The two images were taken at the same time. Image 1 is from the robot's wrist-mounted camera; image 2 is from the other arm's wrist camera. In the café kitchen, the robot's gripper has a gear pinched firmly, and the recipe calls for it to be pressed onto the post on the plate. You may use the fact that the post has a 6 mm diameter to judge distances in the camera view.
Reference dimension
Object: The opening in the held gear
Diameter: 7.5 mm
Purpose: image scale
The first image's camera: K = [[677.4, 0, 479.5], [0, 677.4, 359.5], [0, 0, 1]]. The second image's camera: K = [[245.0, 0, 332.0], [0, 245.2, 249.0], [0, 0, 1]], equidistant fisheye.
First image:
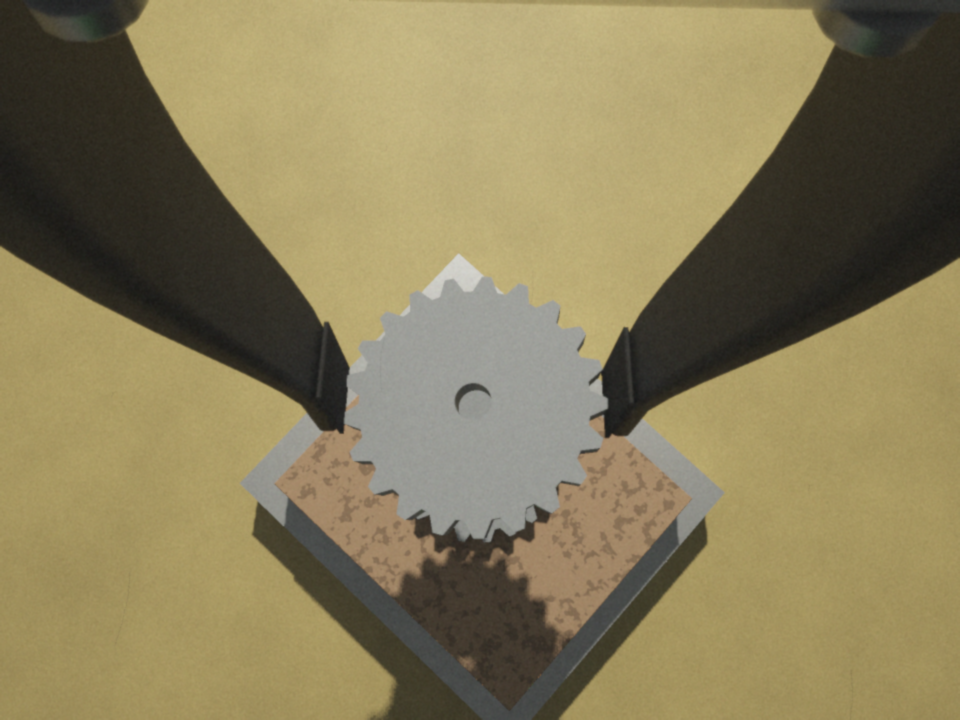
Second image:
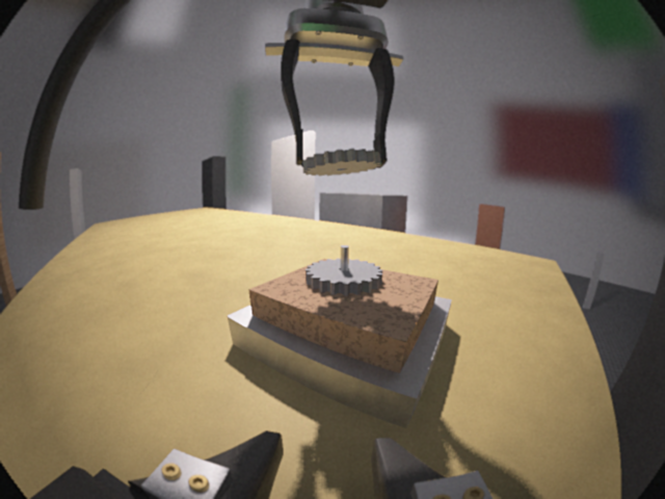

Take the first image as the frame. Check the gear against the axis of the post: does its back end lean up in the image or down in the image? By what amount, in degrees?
up, 6.4°

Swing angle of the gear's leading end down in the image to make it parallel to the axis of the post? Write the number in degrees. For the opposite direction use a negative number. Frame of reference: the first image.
-6.4

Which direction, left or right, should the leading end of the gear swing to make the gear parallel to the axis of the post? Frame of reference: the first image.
left

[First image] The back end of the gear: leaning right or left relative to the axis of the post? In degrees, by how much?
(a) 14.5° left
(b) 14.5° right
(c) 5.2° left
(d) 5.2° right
c

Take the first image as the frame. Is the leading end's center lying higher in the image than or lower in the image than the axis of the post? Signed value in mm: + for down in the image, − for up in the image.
-10.0

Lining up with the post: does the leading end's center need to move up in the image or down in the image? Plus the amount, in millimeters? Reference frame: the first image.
down, 10.0 mm
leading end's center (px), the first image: (476, 407)
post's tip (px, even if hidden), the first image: (477, 454)
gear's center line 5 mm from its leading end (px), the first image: (474, 403)
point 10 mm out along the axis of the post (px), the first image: (477, 454)
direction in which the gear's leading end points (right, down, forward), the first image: [0.08, 0.24, 0.97]
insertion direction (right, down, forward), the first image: [-0.01, 0.13, 0.99]
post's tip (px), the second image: (344, 246)
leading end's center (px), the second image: (342, 169)
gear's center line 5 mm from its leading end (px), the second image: (341, 162)
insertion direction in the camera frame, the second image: [-0.01, 0.97, 0.25]
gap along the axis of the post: 51.6 mm
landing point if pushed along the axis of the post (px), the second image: (341, 243)
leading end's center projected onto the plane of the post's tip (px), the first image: (475, 419)

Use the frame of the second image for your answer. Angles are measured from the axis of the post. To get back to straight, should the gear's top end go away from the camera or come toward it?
Toward

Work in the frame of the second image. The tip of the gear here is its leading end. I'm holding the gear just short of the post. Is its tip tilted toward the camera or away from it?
Toward the camera.
